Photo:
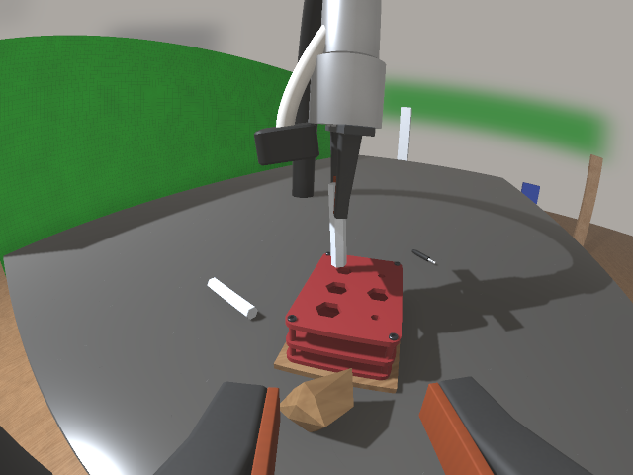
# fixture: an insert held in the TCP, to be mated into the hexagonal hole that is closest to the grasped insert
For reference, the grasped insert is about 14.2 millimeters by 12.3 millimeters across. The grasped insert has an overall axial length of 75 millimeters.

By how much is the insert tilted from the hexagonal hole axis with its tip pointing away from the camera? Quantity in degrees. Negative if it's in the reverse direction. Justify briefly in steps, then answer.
If it were straight, the insert would be seen about 63° from end-on
It's seen about 64° from end-on
Its upper end leans 64 - 63 = 1° farther from the camera, so its tip points closer to the camera
Answer: -1
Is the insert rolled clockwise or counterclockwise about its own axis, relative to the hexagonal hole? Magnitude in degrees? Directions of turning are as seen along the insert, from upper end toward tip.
Hard to tell from this view: somewhere between 16° counterclockwise and 47° counterclockwise. I'd look again from closer, or from another side.
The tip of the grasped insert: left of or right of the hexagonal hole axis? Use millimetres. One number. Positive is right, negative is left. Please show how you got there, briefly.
Tip at [339, 264], hexagonal hole at [344, 270]
Gap along the axis ≈ 5.3 mm
Pushed straight in, it lands at [338, 269]
Its miss has a component of 5.8 px left
Scale that way ≈ 1.08 px/mm
Offset = 5.8 / 1.08 = 5.4 mm
Answer: -5.4
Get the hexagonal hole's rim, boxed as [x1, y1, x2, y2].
[337, 267, 351, 274]
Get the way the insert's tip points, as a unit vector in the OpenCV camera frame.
[0.05, 0.94, 0.35]
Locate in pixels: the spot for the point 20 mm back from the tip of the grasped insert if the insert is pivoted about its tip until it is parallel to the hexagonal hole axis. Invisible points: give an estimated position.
[340, 244]
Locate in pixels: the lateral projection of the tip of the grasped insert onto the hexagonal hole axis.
[344, 265]
